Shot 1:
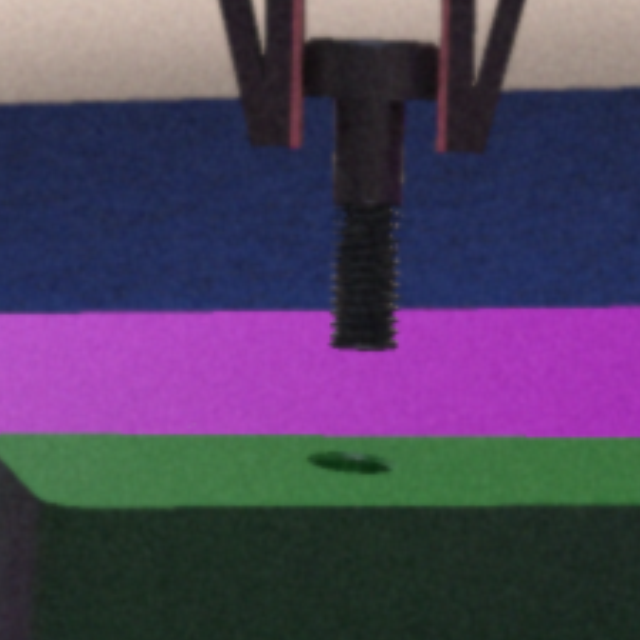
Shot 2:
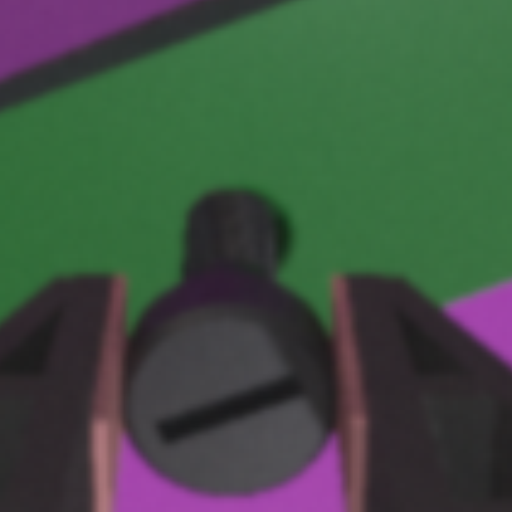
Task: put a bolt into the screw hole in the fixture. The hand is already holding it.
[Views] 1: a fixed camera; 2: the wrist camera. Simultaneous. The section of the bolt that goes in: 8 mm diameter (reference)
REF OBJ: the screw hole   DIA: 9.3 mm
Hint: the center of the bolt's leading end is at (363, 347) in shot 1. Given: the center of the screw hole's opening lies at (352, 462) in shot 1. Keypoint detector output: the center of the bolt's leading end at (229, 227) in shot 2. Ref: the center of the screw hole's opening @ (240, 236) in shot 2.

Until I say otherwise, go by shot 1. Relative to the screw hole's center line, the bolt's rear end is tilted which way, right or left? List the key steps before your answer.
Tip at (363, 347)
30 mm back along its center line: (370, 75)
If it were straight, that would be at (388, 77)
The difference has a component of 17.9 px left
At about 9.14 px/mm, that's 17.9 / 9.14 = 2.0 mm
Its rear end leans asin(2.0 / 30) = 4° that way, so its tip points right
Answer: Left
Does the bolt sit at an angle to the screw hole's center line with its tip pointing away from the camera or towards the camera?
Towards
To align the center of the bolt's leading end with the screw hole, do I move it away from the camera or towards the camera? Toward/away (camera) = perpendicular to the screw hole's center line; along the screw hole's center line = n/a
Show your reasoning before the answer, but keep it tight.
Shot 1: tip at (363, 347), screw hole at (352, 462)
Shot 2: tip at (229, 227), screw hole at (240, 236)
Let g be the gap along the axis, d the offset away from shot 1's camera, and s the offset to the right in shot 1
s ≈ 0.0 mm
In shot 1 it looks 12.7 mm out along the axis: 0.98 g + 0.22 d = 12.7
In shot 2 it looks -0.6 mm out along the axis: 0.3 g + 0.93 d + 0.19 s = -0.6
Solving: g = 14.1 mm, d = -5.2 mm
Answer: Away
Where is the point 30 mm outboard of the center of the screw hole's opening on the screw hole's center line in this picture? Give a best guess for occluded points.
(377, 200)
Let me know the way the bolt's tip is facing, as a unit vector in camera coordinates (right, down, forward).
[-0.03, 1.00, 0.07]
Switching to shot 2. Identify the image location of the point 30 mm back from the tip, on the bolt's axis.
(229, 383)
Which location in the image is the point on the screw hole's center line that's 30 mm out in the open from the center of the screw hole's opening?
(217, 348)
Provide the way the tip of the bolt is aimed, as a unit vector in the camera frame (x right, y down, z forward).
[0.00, -0.18, 0.98]
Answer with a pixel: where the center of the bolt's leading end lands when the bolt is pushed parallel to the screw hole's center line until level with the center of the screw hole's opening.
(239, 183)
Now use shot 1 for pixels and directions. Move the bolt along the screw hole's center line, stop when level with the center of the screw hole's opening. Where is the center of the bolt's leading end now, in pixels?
(352, 473)
